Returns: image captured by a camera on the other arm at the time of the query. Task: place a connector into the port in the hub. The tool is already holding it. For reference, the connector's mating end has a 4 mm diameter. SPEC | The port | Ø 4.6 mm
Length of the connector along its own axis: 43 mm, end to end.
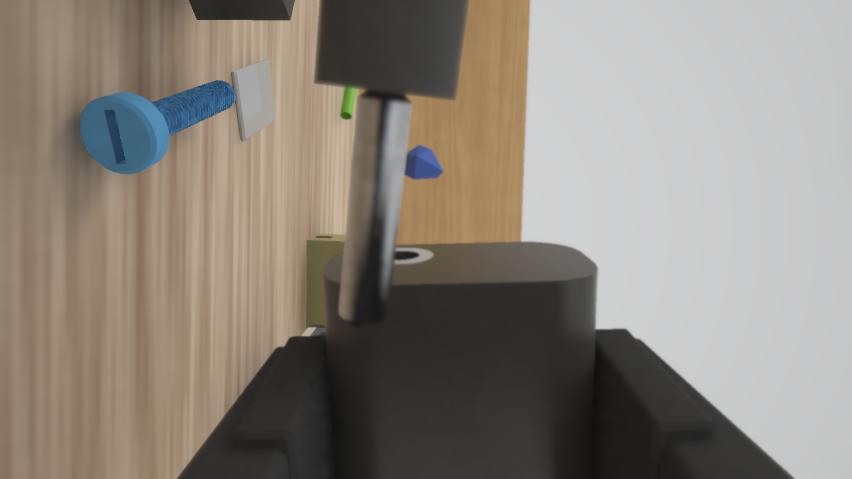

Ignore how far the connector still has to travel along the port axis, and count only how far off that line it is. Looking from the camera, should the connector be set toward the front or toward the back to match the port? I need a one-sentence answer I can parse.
It should be set toward the back.
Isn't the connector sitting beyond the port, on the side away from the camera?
No
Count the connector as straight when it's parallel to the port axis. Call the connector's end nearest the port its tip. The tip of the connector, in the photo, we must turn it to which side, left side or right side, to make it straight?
right
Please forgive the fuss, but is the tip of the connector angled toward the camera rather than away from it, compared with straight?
No
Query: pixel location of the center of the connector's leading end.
(362, 319)
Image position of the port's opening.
(400, 255)
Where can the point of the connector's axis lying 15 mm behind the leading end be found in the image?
(381, 133)
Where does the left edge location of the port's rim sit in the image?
(382, 256)
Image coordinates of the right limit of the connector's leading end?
(380, 321)
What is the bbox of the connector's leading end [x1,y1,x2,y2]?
[345, 312, 380, 327]
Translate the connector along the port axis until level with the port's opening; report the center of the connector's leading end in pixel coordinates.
(363, 324)
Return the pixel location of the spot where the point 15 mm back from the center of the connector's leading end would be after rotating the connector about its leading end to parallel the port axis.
(353, 131)
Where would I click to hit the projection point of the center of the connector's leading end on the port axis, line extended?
(400, 253)
